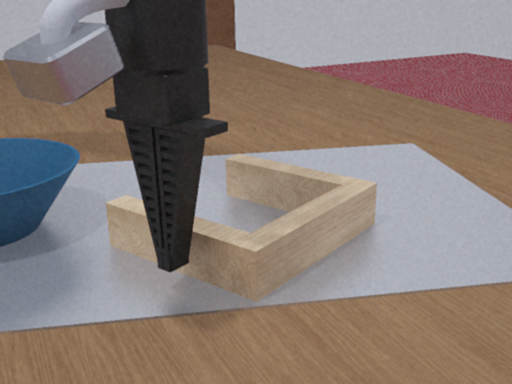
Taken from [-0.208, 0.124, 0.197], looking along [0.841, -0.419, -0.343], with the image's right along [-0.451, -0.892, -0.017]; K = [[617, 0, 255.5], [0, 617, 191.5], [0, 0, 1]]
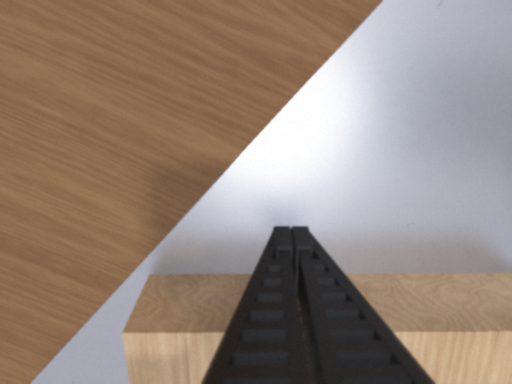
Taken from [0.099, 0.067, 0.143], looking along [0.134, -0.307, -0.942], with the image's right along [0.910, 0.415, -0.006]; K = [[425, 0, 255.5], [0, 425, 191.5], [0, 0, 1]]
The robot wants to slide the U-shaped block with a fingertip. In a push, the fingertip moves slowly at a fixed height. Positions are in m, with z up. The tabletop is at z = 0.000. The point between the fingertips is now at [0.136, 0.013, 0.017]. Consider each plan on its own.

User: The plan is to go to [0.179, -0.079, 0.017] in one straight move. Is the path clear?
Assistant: No.

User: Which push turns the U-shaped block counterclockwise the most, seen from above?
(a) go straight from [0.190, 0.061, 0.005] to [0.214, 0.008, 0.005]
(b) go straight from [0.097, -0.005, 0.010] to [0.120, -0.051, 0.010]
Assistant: (b)

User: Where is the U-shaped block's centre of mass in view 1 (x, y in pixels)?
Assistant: [264, 218]

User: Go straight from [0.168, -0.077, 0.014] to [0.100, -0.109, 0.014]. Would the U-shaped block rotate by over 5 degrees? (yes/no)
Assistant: no

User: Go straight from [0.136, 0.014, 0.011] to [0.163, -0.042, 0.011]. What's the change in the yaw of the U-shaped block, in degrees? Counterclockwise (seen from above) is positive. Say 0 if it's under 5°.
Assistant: 0

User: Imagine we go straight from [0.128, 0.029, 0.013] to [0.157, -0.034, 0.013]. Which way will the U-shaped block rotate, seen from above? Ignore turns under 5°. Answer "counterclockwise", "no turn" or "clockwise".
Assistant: no turn

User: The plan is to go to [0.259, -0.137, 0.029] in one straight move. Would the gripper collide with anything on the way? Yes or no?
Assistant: Yes

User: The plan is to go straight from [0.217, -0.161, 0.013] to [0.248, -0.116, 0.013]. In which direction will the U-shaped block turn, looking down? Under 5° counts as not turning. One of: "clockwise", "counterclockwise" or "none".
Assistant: counterclockwise

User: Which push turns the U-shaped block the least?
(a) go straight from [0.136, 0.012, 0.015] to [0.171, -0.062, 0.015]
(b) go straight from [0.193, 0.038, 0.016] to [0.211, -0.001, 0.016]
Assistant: (a)

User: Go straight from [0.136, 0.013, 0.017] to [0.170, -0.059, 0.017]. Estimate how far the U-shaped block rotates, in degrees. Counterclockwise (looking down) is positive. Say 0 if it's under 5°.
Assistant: 0

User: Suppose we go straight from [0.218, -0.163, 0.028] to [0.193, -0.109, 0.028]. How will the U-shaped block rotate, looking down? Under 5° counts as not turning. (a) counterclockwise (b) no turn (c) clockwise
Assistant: b

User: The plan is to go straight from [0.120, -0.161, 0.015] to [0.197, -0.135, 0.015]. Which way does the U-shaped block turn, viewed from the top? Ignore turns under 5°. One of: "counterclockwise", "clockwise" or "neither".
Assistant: counterclockwise

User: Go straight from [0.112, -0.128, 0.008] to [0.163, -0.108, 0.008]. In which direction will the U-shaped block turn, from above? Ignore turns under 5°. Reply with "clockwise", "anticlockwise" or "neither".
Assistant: anticlockwise

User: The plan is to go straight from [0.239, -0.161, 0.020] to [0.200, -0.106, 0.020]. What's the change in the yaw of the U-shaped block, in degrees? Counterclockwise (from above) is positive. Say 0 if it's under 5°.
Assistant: 0
